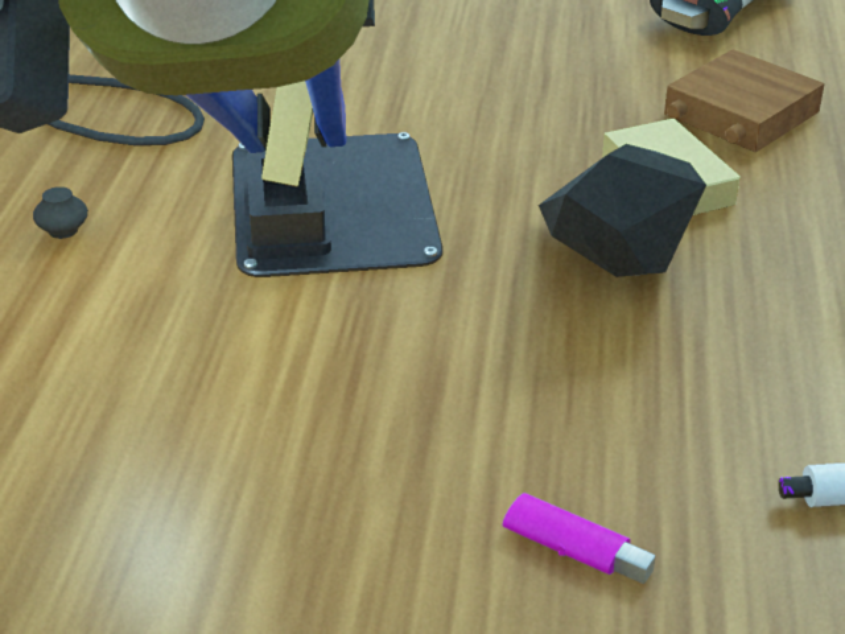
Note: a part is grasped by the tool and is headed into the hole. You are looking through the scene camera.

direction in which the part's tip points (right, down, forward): [-0.20, 0.80, 0.57]
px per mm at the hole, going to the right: 2.6
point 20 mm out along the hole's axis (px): [281, 135]
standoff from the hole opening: 12.2 mm
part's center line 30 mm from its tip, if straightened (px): [280, 91]
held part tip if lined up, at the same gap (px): [282, 153]
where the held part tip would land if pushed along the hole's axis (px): [286, 189]
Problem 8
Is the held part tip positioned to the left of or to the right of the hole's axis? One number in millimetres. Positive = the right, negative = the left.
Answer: 0.7
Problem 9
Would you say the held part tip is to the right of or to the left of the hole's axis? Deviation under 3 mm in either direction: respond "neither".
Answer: neither
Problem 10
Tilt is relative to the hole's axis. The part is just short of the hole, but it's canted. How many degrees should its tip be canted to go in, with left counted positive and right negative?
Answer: -12°
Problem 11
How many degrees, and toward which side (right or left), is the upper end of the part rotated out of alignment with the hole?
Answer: 12° to the right
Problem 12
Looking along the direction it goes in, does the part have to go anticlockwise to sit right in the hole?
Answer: Yes
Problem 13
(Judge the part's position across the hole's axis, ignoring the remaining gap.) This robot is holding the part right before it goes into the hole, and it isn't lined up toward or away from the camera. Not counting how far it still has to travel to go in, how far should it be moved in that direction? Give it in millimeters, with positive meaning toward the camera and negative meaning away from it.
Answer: -6.2 mm
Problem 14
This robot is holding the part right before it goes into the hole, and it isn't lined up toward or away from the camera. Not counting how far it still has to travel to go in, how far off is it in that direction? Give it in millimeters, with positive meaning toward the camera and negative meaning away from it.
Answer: +6.2 mm
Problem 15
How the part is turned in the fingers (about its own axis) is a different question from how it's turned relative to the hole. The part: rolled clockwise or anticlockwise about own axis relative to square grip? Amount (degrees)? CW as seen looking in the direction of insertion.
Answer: 0°
